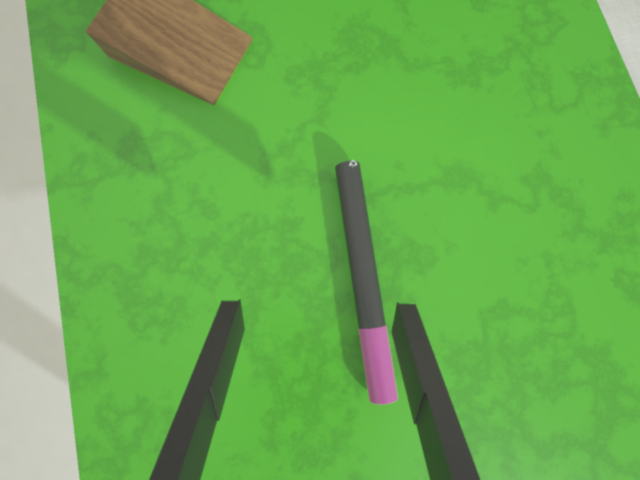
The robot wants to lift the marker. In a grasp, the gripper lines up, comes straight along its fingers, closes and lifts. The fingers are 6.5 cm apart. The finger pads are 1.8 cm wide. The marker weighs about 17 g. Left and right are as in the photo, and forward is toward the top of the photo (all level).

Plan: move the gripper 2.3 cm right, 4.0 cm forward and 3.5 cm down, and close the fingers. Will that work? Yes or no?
No
